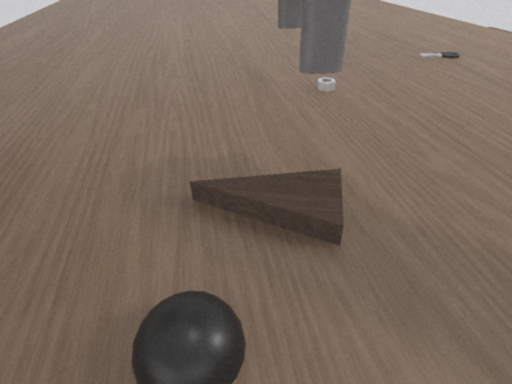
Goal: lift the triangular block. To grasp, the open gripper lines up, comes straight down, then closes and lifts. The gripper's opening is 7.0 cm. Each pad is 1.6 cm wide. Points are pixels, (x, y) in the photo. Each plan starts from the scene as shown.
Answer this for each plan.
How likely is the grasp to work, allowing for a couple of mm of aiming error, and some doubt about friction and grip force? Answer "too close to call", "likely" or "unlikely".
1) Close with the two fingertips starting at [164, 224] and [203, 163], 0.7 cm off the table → too close to call
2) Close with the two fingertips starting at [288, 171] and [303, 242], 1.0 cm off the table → likely
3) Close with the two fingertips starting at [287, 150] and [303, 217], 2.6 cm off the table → unlikely
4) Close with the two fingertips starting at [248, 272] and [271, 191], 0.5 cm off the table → unlikely
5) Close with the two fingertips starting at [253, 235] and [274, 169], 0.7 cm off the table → likely
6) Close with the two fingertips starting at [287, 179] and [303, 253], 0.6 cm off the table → likely
